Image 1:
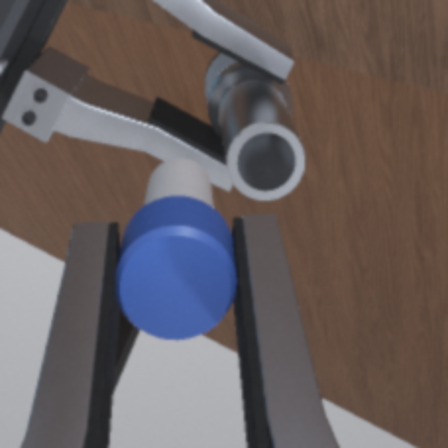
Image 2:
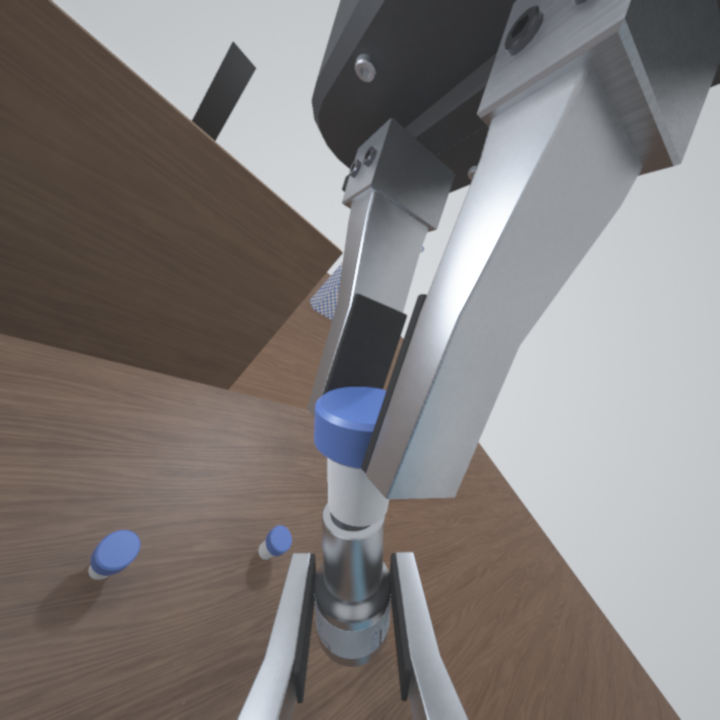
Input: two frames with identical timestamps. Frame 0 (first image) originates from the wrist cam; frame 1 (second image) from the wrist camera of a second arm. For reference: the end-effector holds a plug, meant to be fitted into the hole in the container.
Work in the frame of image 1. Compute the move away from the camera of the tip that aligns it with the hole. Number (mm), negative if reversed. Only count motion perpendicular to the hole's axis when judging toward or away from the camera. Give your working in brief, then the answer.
Image 1: tip at [179, 188], hole at [266, 161]
Image 2: tip at [357, 502], hole at [353, 512]
Let g be the gap along the axis, d the offset away from image 1's camera, and s the offset to the right in image 1
s ≈ -22.6 mm
In image 1 it looks -0.2 mm out along the axis: 0.54 g + 0.84 d + 0.1 s = -0.2
In image 2 it looks 1.1 mm across the axis (right is positive): 0.81 d - 0.59 s = 1.1
Solving: g = 27.3 mm, d = -15.1 mm
Final answer: +15.1
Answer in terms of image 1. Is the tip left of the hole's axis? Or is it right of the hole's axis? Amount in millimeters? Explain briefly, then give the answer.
Tip at [179, 188], hole at [266, 161]
Gap along the axis ≈ 27.4 mm
Pushed straight in, it lands at [178, 124]
Its miss has a component of 81.2 px left
Scale that way ≈ 3.59 px/mm
Offset = 81.2 / 3.59 = 22.6 mm
Final answer: Left, 22.6 mm
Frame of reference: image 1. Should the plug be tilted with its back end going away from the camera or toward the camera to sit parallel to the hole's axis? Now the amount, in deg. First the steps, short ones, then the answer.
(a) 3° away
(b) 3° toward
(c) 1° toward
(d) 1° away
If it were straight, the plug would be seen about 33° from end-on
It's seen about 36° from end-on
Its back end leans 36 - 33 = 3° away from the camera, so its tip points toward the camera
Final answer: b
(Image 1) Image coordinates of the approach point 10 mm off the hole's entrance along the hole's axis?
[273, 184]
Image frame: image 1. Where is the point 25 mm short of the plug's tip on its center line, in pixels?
[175, 284]
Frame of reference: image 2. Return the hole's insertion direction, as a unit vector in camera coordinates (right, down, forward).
[-0.01, 0.97, 0.23]
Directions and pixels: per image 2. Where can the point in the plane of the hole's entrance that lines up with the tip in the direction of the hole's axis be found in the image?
[357, 590]
